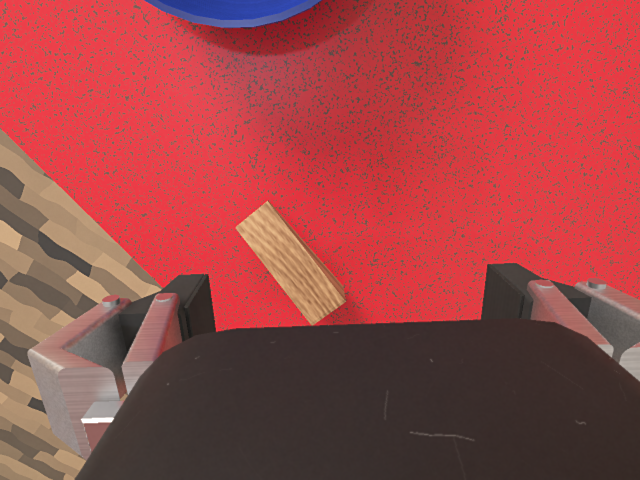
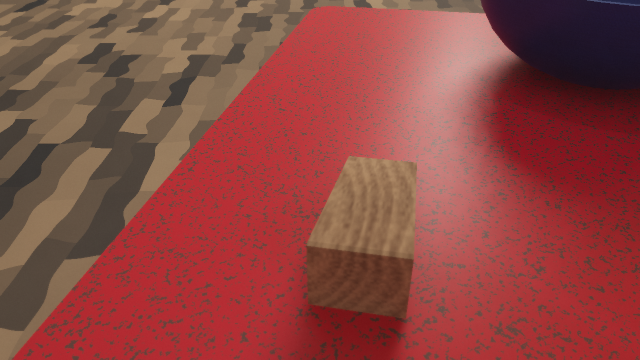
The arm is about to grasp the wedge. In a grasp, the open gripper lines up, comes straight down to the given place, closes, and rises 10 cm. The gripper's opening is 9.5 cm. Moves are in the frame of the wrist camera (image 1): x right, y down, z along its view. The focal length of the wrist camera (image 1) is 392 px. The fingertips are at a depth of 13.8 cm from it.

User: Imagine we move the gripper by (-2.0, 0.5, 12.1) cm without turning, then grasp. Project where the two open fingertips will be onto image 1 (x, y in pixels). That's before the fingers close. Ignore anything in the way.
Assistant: (231, 281) and (376, 276)

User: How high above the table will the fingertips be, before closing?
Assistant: 2.1 cm

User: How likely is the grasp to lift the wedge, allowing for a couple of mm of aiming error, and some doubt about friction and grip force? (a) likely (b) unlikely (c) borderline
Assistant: b

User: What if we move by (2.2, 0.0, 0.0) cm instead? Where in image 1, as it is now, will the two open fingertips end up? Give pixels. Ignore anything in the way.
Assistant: (276, 301) and (546, 292)

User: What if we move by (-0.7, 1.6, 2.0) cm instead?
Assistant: (208, 334) and (445, 326)

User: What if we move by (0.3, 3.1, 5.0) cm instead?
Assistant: (248, 350) and (446, 343)

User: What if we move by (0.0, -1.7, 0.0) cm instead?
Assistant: (212, 255) and (483, 245)

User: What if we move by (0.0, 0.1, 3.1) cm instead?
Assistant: (232, 293) and (453, 285)

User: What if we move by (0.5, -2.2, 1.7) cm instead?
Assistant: (237, 240) and (477, 232)

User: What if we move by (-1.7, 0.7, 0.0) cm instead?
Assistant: (163, 322) and (434, 312)
